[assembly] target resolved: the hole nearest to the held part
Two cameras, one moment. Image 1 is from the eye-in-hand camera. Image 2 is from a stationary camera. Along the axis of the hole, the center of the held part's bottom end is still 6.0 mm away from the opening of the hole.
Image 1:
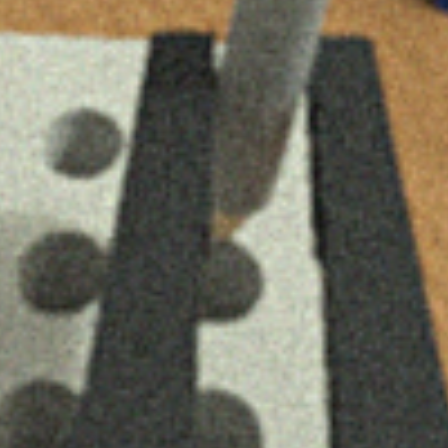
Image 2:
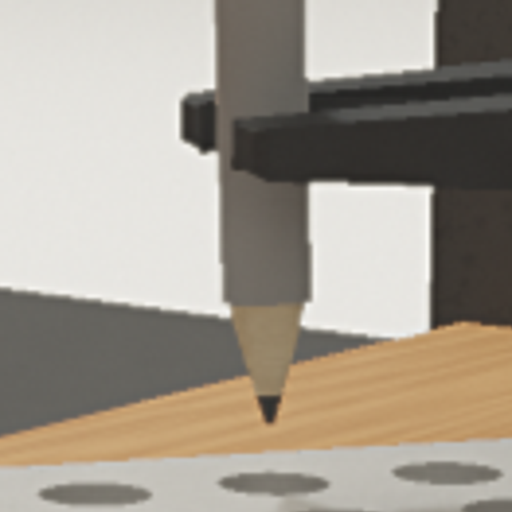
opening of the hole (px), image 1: (217, 279)
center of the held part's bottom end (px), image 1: (219, 245)
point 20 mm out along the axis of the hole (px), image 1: (224, 174)
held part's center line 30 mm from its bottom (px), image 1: (262, 74)
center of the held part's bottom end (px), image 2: (269, 424)
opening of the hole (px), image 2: (274, 483)
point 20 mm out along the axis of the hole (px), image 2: (277, 286)
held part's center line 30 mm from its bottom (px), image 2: (262, 124)
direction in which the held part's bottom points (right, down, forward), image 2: [0.02, 1.00, 0.04]
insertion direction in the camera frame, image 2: [-0.02, 0.99, 0.14]
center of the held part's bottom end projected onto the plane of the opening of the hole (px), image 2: (268, 484)
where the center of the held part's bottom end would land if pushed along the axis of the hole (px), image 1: (217, 275)
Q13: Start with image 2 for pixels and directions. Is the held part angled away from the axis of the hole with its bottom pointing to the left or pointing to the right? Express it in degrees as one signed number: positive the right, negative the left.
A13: 2
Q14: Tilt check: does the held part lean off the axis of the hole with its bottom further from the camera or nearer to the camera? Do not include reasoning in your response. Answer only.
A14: nearer
